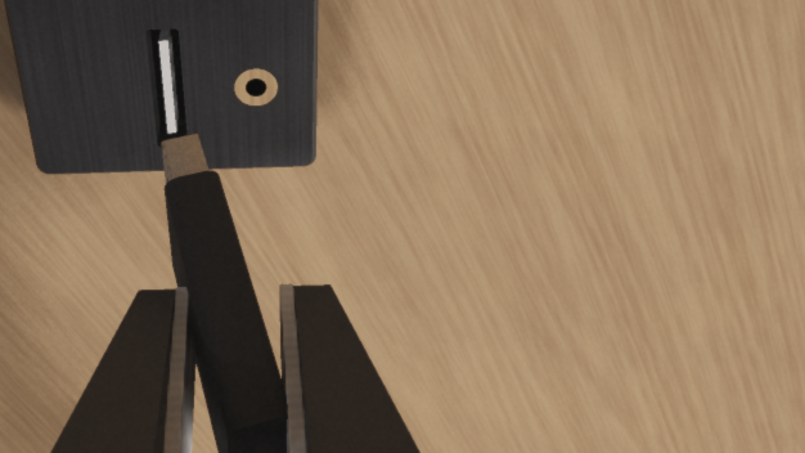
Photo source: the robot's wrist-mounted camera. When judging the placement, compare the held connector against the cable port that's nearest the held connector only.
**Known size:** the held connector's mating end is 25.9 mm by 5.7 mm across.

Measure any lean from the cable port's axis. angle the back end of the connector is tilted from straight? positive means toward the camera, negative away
-18°

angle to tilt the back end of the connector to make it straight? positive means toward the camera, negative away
+18°

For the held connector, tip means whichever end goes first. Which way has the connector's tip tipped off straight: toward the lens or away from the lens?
Toward the lens, by 18°.

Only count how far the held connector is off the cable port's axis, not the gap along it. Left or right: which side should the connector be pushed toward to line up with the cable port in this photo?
left

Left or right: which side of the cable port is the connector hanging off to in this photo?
right

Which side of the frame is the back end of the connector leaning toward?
Right

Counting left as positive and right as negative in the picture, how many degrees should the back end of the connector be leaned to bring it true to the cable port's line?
18°

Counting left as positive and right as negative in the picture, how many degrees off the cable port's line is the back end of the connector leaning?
-18°
